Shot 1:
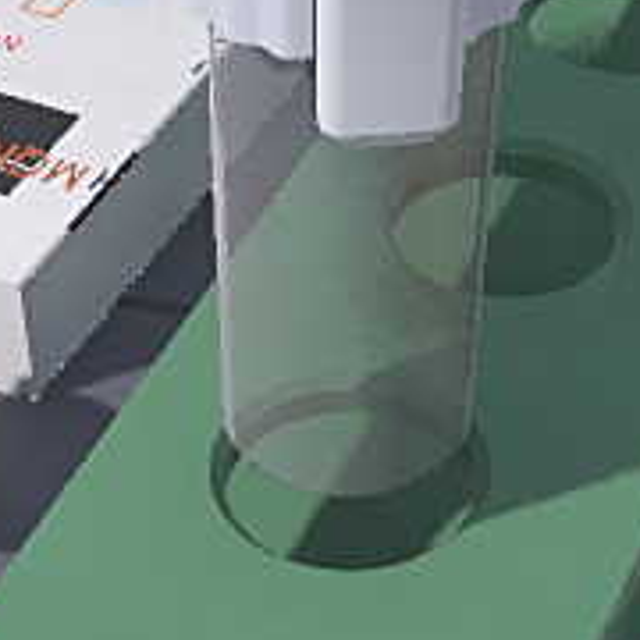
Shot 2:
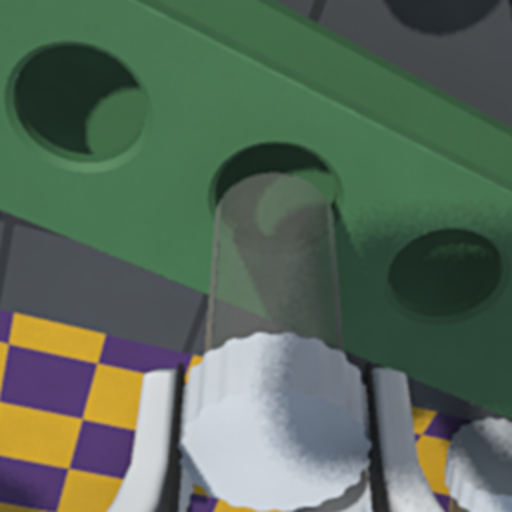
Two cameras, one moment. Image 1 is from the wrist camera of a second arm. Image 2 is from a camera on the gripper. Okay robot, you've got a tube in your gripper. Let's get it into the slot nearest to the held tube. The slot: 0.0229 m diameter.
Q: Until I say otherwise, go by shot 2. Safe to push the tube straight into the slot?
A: Yes. It's lined up and straight, so slide it straight in.
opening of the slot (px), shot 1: (349, 467)
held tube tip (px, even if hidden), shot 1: (346, 415)
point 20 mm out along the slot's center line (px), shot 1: (354, 292)
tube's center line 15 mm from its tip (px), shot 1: (349, 279)
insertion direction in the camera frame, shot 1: [0.05, 0.61, 0.79]
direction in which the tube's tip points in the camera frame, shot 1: [0.05, 0.61, 0.79]
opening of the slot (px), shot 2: (275, 200)
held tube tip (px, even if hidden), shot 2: (274, 219)
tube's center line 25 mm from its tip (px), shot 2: (274, 312)
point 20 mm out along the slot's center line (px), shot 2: (276, 268)
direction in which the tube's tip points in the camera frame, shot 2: [0.01, -0.69, 0.72]
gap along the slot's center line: 6.6 mm
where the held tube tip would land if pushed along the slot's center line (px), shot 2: (273, 198)
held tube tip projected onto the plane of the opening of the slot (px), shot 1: (345, 470)
